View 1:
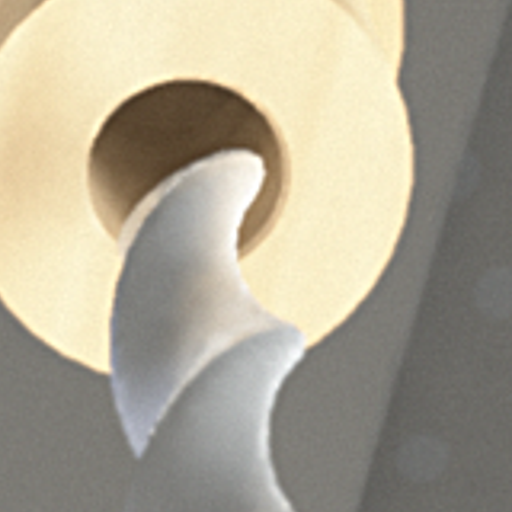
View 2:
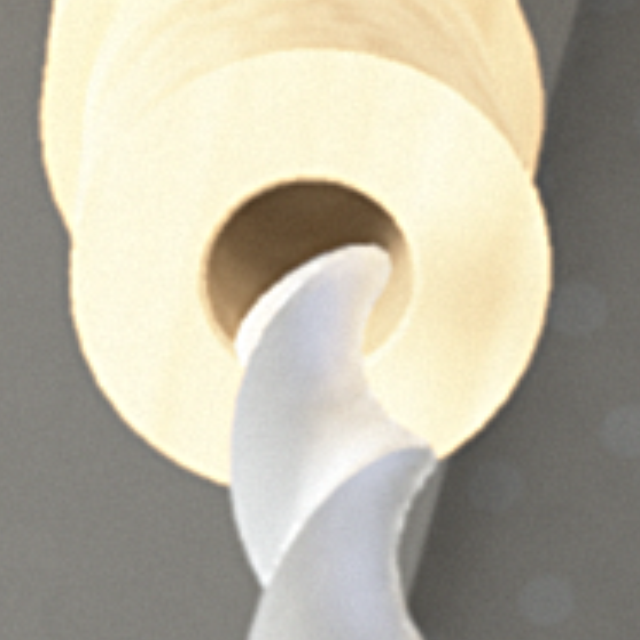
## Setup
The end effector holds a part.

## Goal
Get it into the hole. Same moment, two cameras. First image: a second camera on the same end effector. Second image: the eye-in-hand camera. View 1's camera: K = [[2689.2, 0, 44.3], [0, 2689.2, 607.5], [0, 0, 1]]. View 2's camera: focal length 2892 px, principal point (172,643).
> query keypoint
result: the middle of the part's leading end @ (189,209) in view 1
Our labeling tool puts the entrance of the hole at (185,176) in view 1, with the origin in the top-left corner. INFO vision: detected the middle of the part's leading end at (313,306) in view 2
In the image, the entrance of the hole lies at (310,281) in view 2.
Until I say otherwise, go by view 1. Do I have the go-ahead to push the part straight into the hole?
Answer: Yes. It's lined up and straight, so guide it straight in.
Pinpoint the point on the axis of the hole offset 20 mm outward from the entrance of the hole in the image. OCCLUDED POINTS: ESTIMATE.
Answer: (210,360)
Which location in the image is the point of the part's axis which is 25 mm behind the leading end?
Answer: (221,465)
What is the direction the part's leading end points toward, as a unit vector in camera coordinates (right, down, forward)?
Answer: [0.00, -0.48, 0.88]
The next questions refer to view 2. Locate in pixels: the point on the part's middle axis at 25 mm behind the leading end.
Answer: (349,593)
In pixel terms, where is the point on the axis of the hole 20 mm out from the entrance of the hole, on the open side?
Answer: (334,488)
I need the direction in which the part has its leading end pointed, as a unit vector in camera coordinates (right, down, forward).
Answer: [0.00, -0.47, 0.88]
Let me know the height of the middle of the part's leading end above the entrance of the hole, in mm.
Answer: 3.4 mm
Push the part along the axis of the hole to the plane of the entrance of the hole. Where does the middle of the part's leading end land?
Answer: (309,275)
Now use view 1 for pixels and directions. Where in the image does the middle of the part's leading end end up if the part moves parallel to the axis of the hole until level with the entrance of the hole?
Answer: (185,181)
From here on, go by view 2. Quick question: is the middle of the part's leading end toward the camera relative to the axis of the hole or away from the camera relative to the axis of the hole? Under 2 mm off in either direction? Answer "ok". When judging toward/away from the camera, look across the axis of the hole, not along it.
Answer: ok
